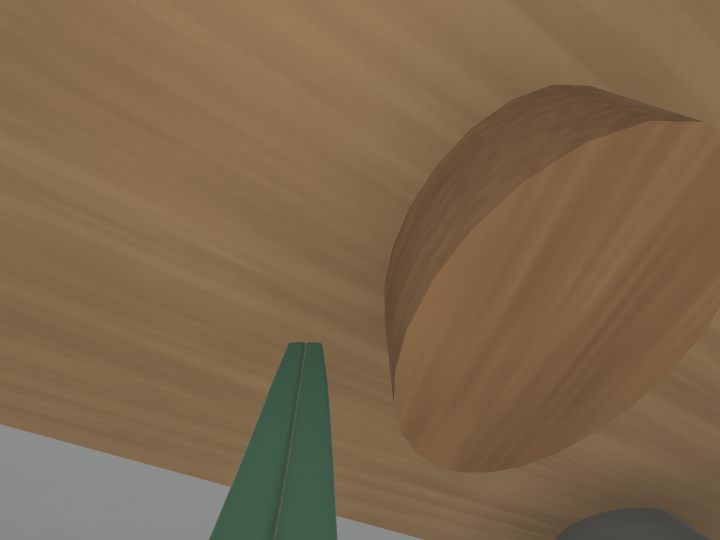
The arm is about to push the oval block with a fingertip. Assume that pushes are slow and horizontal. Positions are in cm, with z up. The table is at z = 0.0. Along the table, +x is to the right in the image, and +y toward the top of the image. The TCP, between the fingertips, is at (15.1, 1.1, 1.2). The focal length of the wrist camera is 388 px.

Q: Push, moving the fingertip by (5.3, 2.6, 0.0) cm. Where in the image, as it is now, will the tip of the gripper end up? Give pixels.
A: (558, 258)

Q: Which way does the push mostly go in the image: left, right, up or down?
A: right

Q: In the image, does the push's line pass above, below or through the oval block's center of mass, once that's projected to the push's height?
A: Above it

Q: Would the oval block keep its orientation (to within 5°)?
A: No.
